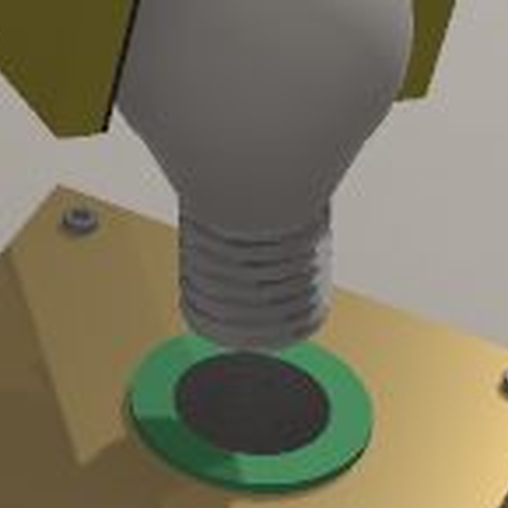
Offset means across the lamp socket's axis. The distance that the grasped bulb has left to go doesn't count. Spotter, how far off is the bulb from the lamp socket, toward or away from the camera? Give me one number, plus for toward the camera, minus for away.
-1.7 mm
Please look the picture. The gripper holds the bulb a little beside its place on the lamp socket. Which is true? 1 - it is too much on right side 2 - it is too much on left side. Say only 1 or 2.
2
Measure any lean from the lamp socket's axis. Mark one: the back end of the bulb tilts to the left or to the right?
left
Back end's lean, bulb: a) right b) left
b
